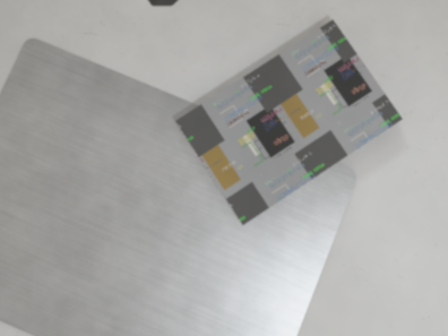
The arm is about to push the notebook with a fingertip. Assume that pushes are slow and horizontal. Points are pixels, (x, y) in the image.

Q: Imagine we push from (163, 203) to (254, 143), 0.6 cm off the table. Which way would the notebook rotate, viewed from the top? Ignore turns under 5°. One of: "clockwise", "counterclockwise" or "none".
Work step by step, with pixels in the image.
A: In the image, it goes mostly right.
The center of mass is at (288, 121).
The push's line passes through the center of mass.
Pushing right, through the center of mass, slides it with almost no turn.
Answer: none
